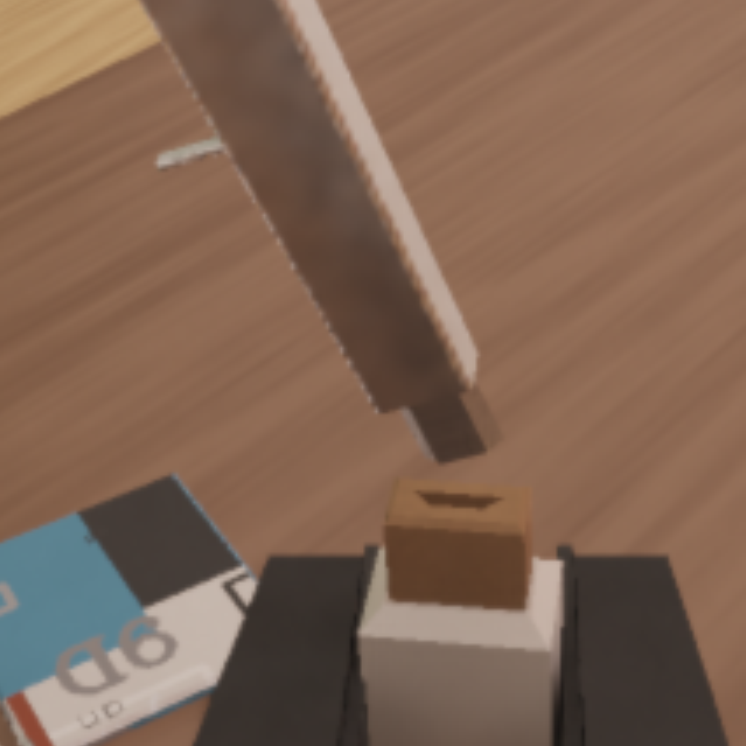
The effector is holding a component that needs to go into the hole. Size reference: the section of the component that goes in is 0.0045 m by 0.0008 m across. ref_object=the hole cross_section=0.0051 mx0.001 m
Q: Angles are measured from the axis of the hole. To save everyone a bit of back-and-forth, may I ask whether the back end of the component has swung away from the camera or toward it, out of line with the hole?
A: Away
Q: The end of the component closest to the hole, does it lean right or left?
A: It leans right.
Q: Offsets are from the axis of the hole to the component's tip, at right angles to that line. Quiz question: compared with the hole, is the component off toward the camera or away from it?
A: Toward it
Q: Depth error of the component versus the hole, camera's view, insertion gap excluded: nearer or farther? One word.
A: nearer
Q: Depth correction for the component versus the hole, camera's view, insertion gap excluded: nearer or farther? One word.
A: farther
